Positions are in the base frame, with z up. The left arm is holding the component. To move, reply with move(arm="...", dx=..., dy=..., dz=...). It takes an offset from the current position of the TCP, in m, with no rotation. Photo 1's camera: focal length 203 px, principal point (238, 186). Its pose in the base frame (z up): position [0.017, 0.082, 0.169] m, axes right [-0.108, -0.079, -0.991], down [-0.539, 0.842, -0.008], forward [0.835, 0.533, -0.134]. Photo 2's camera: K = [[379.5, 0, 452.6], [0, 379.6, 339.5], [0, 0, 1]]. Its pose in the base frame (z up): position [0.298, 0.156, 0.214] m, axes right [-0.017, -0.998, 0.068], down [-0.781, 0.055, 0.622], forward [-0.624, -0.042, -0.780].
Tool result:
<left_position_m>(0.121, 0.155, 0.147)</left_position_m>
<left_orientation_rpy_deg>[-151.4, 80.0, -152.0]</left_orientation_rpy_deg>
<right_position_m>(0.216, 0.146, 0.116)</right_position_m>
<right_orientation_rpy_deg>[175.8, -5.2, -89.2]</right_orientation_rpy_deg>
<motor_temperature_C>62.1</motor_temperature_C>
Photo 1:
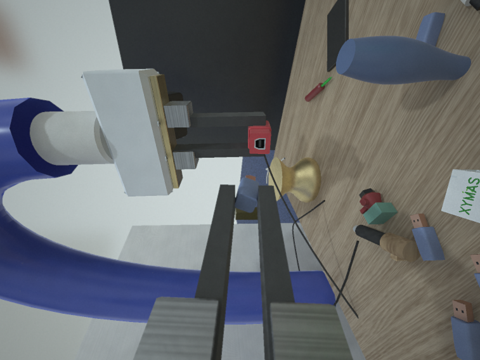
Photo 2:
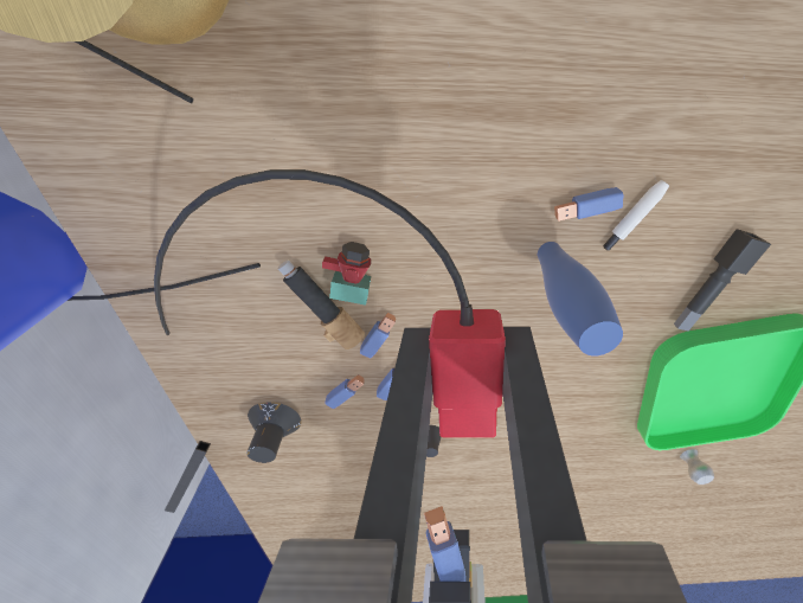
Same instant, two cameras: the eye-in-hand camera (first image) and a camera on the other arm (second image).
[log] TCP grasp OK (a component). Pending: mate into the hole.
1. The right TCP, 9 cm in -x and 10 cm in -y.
move(arm="right", dx=-0.090, dy=-0.100, dz=0.000)

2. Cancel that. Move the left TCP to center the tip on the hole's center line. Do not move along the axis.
move(arm="left", dx=-0.001, dy=-0.014, dz=-0.008)
